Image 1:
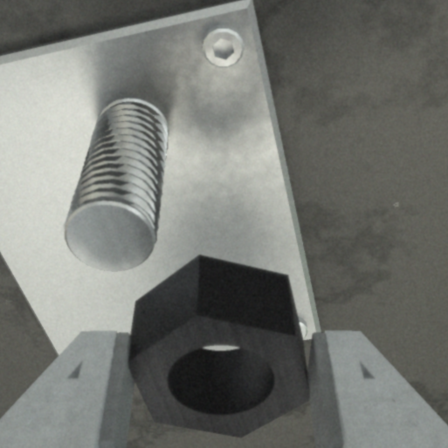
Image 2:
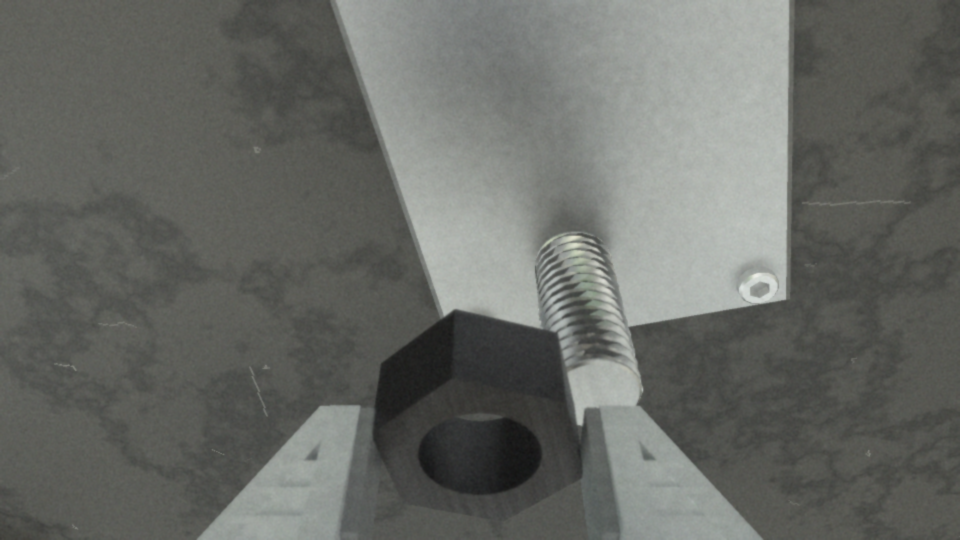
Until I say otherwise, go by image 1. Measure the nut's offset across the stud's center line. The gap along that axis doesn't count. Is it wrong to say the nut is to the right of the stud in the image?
No
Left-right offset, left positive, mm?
-15.0 mm
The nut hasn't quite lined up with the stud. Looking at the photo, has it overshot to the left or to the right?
It has overshot to the right.
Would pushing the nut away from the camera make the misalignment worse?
Yes
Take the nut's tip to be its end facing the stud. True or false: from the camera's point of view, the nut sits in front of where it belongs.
False
